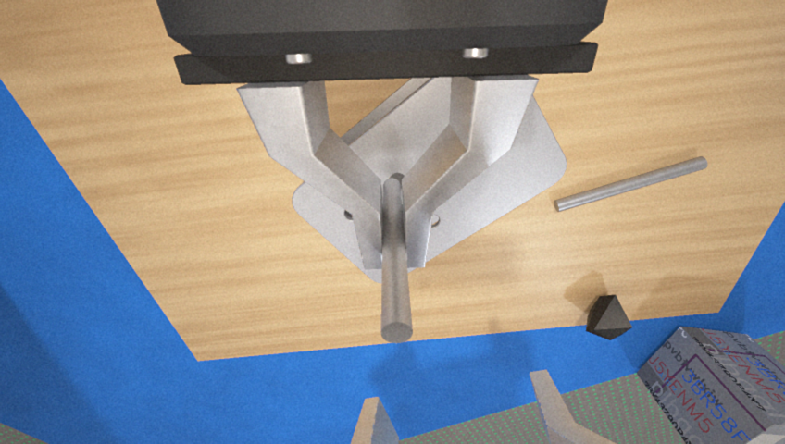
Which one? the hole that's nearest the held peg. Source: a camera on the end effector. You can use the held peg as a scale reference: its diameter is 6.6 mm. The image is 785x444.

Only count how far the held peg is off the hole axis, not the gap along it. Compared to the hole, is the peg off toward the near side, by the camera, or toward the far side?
Toward the near side, 1.4 mm.
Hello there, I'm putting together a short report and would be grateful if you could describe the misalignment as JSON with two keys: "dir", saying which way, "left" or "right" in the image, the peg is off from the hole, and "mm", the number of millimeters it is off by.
{"dir": "left", "mm": 2.3}
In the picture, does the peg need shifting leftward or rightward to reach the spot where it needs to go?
It needs shifting rightward.
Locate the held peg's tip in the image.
(391, 185)
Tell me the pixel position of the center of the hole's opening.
(397, 181)
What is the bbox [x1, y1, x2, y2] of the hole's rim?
[388, 173, 405, 188]
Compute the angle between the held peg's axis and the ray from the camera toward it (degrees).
26°
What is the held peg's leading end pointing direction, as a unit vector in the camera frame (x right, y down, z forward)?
[-0.03, -0.54, 0.84]
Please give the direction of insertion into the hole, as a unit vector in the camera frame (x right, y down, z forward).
[-0.03, -0.54, 0.84]
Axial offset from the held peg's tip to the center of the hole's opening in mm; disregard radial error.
6.9 mm
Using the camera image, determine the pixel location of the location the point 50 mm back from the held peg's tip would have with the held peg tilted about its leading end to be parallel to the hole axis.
(394, 270)
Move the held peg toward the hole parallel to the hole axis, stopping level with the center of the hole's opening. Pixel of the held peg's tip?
(391, 178)
